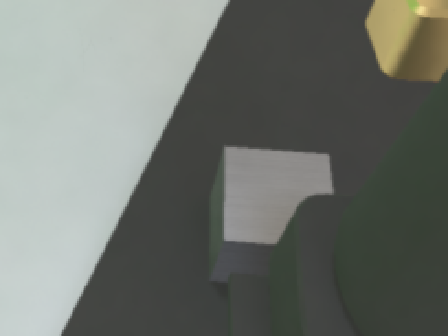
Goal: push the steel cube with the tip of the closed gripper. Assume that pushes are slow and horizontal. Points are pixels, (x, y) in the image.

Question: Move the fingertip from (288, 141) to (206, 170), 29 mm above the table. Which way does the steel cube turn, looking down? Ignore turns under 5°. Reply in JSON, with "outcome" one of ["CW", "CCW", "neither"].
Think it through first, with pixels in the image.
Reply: In the image, it goes mostly left.
The center of mass is at (267, 219). Projected to the push's height, it's at (271, 210).
The push's line passes above the center of mass.
Pushing left, above the center of mass, turns it counterclockwise.
Answer: {"outcome": "CCW"}
